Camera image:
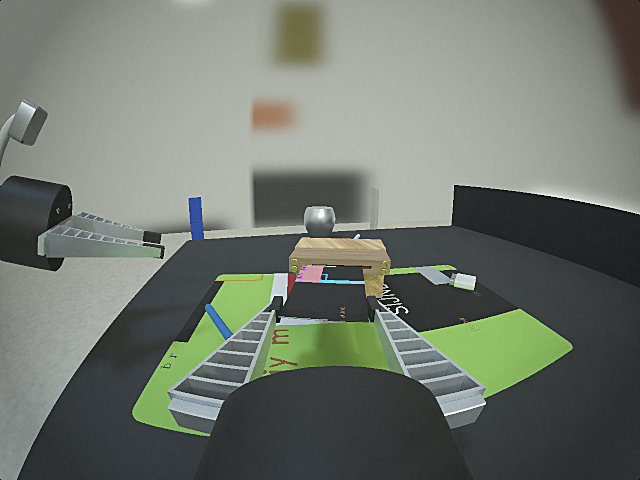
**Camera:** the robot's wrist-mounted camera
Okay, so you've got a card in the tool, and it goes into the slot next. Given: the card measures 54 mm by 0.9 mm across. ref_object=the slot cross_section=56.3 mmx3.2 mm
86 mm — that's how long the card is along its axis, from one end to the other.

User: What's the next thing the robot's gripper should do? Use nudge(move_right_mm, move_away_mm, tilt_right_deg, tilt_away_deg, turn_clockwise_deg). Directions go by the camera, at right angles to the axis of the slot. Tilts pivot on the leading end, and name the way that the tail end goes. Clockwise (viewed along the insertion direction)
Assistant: nudge(8.5, 3.0, 0, -2, 0)
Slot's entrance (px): (341, 266)
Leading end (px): (332, 266)
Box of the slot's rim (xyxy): [312, 264, 371, 269]
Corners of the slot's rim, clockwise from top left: (312, 264), (371, 265), (371, 269), (312, 267)
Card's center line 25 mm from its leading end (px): (330, 277)
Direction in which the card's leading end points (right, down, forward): [0.11, -0.27, 0.96]
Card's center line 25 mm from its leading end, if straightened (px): (330, 276)
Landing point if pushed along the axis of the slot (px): (333, 262)
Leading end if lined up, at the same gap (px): (341, 270)
